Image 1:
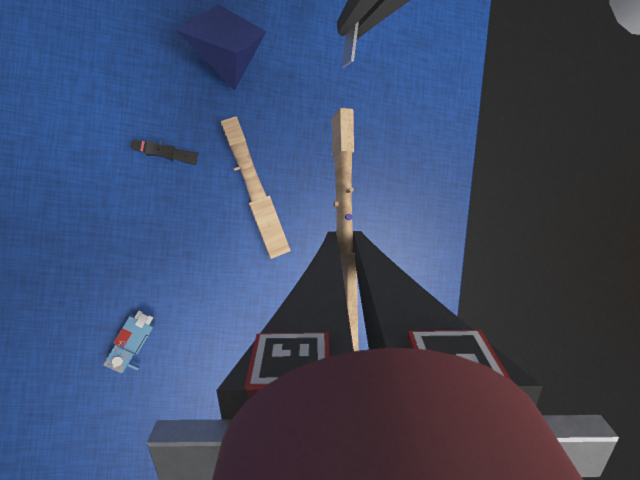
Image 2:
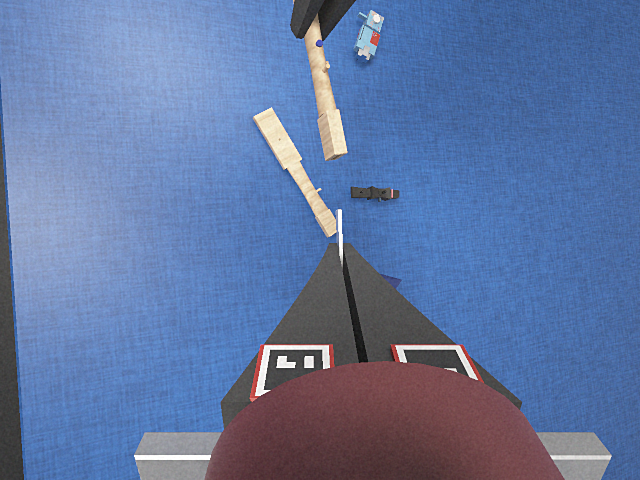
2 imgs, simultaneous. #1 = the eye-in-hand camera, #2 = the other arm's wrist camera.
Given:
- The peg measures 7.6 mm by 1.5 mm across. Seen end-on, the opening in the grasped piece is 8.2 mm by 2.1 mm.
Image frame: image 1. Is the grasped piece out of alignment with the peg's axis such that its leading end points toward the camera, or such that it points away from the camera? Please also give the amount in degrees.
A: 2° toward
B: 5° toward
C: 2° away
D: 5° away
B
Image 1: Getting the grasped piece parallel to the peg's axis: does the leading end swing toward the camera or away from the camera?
away
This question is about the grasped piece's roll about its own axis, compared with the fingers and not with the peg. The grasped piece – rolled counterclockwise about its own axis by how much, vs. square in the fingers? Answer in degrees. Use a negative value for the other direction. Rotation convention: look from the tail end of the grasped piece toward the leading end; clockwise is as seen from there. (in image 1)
-17
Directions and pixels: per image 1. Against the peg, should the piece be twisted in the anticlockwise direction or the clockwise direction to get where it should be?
clockwise
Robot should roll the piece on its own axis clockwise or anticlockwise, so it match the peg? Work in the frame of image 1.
clockwise
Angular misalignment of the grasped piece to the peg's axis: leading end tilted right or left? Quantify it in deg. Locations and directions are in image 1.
left, 8°
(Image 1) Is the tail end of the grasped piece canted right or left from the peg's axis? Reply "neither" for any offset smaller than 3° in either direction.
right
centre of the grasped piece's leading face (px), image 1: (342, 113)
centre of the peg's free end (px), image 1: (347, 64)
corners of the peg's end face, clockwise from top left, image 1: (341, 67), (351, 60), (353, 61), (344, 68)
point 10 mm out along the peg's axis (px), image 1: (344, 85)
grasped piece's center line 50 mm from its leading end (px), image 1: (344, 225)
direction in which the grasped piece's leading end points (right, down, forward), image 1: [-0.02, -1.00, 0.01]
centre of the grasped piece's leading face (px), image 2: (336, 157)
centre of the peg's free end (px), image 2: (338, 209)
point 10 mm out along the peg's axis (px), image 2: (337, 186)
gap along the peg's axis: 22.8 mm
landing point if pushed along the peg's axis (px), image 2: (337, 209)
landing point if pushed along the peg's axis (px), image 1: (348, 64)
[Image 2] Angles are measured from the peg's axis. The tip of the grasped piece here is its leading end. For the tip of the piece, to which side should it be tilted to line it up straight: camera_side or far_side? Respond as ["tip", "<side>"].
["tip", "camera_side"]
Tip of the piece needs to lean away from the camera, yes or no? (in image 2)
No
